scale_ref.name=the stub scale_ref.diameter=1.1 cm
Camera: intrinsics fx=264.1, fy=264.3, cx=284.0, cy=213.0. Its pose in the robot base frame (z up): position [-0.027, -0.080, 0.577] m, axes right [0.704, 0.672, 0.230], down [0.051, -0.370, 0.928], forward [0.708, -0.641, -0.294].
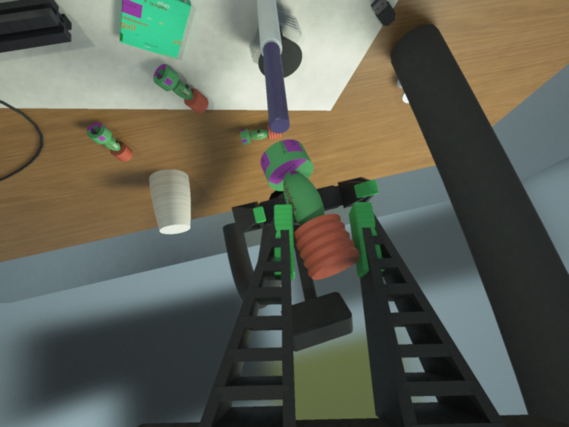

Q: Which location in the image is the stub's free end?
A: (279, 126)

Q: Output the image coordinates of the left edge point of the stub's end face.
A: (270, 127)

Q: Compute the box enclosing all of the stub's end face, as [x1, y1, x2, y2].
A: [270, 119, 288, 133]

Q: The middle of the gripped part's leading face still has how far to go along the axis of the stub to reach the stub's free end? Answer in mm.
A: 23 mm

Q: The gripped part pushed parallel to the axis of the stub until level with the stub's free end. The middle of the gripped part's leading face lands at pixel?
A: (278, 120)

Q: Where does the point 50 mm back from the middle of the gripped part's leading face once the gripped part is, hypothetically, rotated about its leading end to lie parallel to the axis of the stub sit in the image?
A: (292, 259)

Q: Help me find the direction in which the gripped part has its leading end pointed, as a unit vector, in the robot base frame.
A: [0.03, -0.22, -0.97]

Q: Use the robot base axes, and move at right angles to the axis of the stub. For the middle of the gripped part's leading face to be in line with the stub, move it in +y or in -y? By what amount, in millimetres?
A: -y, 3 mm

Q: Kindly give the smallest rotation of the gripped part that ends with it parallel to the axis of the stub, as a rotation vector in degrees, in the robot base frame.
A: [12, -10, 3]

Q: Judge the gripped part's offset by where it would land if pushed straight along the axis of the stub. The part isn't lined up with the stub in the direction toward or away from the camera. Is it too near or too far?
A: Too near

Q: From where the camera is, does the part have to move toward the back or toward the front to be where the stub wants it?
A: back

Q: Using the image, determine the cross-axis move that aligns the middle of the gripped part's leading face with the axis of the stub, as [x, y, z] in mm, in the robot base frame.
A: [3.1, -2.6, 0.7]

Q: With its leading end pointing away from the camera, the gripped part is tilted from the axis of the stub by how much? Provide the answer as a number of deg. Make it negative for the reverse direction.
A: 1

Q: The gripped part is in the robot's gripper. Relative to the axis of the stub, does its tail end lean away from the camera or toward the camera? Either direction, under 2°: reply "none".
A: none

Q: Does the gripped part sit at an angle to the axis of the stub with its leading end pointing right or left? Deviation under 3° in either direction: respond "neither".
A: left

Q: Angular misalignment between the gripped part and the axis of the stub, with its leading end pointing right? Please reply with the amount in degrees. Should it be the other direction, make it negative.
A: -16
